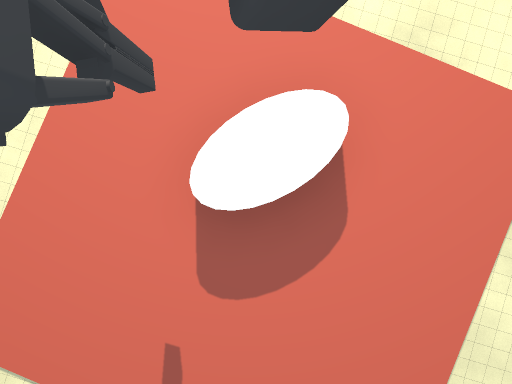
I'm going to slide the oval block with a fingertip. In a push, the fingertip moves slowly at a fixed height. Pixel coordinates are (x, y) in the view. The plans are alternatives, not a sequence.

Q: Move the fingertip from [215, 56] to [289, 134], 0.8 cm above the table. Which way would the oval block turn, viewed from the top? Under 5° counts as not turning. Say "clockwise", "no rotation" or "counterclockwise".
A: clockwise

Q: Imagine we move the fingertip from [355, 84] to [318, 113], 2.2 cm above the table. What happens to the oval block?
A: It slides along with almost no turn.

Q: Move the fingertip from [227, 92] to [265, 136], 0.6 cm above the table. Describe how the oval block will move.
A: It slides, and turns clockwise by about 10° (seen from above).
